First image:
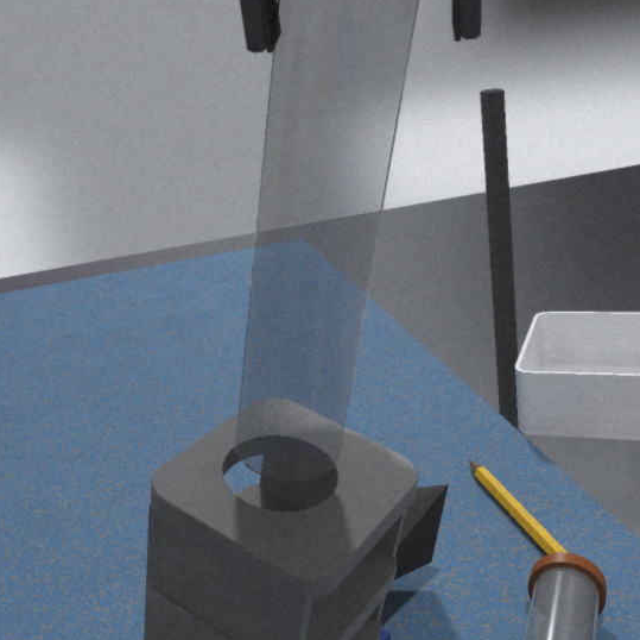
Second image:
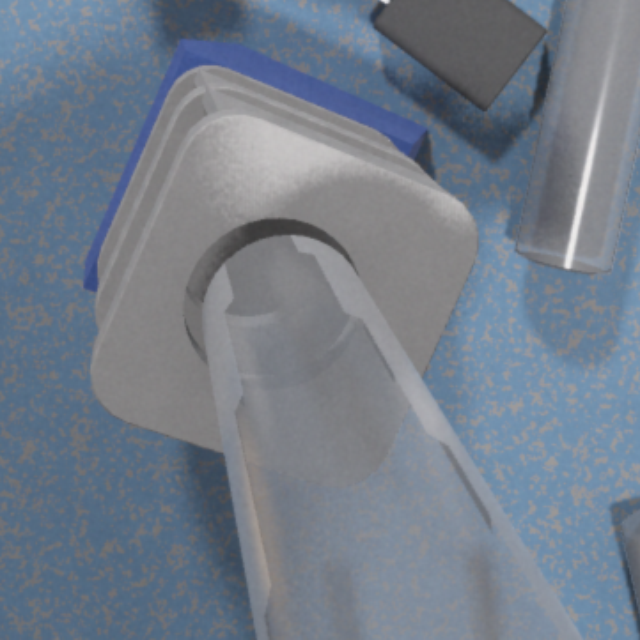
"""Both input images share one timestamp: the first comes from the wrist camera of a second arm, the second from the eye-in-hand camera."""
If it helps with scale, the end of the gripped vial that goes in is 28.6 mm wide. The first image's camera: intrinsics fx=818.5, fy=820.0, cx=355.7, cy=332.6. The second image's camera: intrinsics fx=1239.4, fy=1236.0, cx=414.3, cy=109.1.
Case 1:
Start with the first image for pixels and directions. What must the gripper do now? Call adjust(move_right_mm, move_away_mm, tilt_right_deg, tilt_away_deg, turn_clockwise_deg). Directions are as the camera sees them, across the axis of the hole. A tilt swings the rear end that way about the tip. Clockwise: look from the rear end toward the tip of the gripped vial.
adjust(-1.0, -0.7, 0, 0, 0)
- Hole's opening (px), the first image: (280, 471)
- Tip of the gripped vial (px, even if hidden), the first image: (287, 449)
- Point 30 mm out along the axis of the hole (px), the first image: (293, 381)
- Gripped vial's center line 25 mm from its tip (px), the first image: (297, 373)
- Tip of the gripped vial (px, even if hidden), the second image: (284, 312)
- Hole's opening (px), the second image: (274, 304)
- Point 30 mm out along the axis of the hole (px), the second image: (296, 364)
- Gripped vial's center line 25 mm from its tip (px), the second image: (303, 363)
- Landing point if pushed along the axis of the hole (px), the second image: (279, 300)
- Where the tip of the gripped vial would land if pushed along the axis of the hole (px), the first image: (284, 470)
